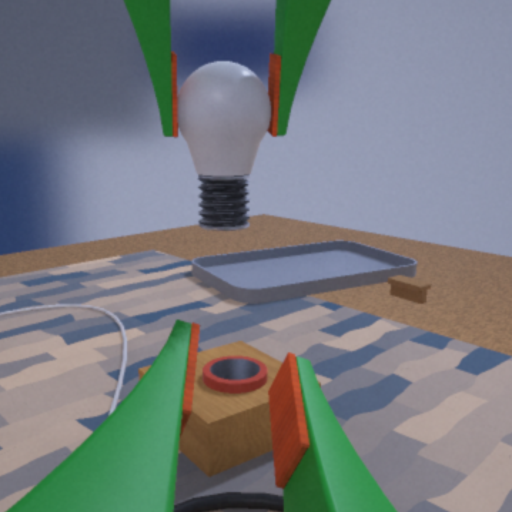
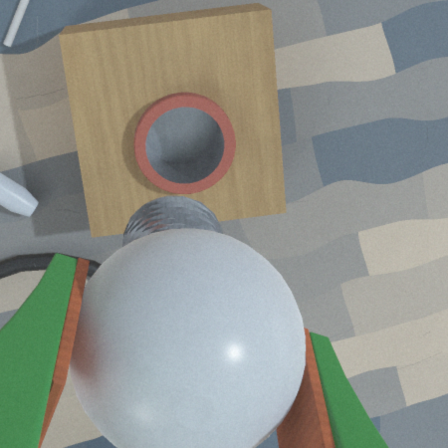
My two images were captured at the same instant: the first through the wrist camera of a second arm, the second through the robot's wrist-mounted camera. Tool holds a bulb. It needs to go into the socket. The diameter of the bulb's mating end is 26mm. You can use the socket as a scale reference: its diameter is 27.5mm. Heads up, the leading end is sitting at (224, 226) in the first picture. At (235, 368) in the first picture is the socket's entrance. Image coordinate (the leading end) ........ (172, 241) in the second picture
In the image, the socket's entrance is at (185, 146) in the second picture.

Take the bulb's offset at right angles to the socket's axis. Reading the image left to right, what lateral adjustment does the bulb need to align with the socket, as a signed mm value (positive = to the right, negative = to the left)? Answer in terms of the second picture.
+8.9 mm

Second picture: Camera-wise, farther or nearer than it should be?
Farther
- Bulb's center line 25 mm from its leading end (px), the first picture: (223, 175)
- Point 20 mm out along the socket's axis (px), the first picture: (235, 334)
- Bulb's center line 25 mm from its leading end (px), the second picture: (178, 282)
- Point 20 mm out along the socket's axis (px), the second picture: (189, 161)
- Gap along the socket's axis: 80.1 mm
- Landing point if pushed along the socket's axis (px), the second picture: (161, 158)
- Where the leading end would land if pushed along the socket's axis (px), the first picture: (225, 375)
